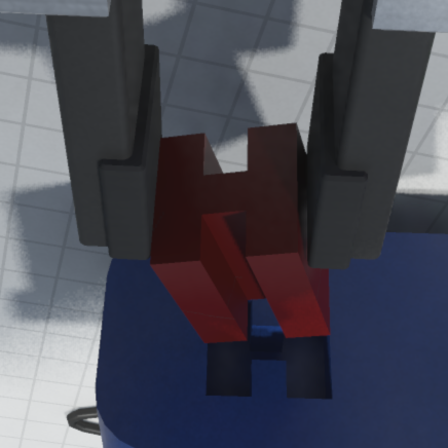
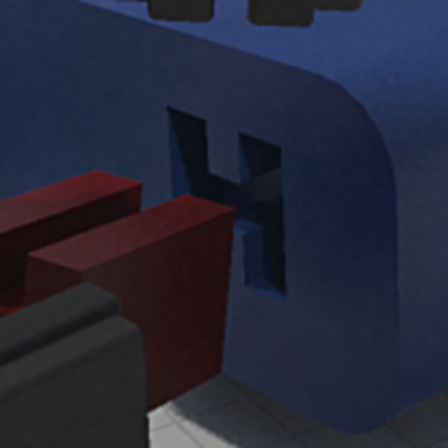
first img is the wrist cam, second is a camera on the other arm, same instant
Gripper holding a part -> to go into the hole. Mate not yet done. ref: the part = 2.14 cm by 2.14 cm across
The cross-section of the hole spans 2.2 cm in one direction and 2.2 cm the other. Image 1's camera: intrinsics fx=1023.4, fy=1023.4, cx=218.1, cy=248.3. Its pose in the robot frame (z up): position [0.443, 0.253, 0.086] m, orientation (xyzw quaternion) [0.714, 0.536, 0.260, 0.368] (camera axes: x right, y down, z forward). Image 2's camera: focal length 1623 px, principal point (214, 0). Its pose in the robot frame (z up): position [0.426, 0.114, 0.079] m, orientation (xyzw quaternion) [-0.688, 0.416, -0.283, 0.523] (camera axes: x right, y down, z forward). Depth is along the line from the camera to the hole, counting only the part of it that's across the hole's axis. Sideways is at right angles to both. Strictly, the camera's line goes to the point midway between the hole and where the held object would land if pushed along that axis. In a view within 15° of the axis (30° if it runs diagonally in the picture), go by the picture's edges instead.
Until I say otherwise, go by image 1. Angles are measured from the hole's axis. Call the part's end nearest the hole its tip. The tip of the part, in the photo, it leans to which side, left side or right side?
right
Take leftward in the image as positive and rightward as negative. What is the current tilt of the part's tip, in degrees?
-14°
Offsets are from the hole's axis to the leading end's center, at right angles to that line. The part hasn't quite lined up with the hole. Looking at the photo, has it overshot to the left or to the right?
It has overshot to the left.
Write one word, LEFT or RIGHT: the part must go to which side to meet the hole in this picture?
RIGHT
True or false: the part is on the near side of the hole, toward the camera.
False
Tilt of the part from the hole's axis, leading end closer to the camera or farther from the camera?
Farther
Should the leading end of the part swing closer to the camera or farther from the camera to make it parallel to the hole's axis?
Closer
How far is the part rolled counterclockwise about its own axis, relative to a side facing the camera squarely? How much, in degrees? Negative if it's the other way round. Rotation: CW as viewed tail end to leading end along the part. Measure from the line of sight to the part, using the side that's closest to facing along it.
-23
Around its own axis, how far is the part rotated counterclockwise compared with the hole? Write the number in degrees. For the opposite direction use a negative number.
-1
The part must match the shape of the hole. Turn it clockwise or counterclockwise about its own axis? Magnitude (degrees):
1° counterclockwise
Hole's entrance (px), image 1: (268, 342)
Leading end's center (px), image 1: (266, 280)
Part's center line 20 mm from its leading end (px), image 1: (241, 227)
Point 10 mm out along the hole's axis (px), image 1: (272, 312)
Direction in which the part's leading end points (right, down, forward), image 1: [0.24, 0.44, 0.87]
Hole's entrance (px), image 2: (225, 203)
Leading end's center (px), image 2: (158, 269)
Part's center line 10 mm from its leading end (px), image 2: (111, 289)
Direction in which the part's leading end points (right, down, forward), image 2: [0.54, -0.11, 0.83]
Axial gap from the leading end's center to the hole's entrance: 13 mm
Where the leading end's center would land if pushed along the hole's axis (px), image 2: (232, 236)
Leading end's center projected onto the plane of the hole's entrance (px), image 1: (262, 321)
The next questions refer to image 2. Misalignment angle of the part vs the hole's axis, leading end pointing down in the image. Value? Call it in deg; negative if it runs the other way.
1
